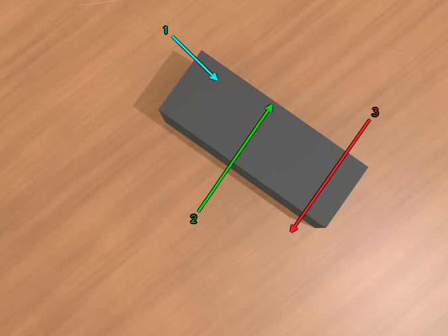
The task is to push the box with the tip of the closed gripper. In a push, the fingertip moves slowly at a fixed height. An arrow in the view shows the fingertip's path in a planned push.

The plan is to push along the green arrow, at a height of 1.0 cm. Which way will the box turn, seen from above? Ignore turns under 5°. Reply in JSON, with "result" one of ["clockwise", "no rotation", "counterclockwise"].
{"result": "clockwise"}
